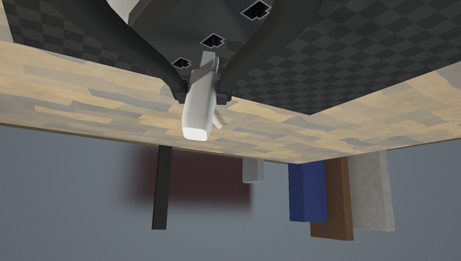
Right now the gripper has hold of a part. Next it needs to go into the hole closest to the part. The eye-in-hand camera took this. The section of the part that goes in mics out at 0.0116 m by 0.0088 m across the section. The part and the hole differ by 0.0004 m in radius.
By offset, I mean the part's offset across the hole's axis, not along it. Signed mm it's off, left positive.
1.2 mm
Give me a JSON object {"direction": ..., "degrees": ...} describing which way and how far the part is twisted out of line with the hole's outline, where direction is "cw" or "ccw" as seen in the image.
{"direction": "ccw", "degrees": 39}
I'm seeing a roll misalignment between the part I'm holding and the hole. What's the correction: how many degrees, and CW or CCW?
39° CW
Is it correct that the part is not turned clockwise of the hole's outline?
Yes
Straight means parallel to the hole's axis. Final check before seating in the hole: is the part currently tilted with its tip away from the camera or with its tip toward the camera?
It is tilted with its tip 10° away from the camera.
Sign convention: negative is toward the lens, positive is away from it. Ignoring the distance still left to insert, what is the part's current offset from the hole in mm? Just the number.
-2.0
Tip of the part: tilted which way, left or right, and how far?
6° to the right
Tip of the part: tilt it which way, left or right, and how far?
6° to the left
